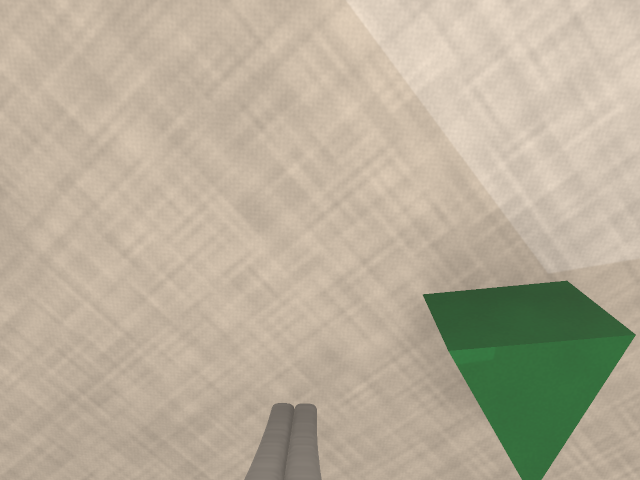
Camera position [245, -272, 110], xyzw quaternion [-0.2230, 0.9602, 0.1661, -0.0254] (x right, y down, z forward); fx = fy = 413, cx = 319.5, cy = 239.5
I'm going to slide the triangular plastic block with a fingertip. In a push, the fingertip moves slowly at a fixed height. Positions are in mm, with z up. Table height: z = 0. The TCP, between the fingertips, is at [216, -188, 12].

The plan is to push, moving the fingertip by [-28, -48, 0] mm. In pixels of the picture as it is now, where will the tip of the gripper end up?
[464, 321]

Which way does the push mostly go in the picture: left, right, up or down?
right

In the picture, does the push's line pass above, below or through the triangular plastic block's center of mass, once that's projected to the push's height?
Above it

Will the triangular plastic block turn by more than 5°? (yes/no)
yes
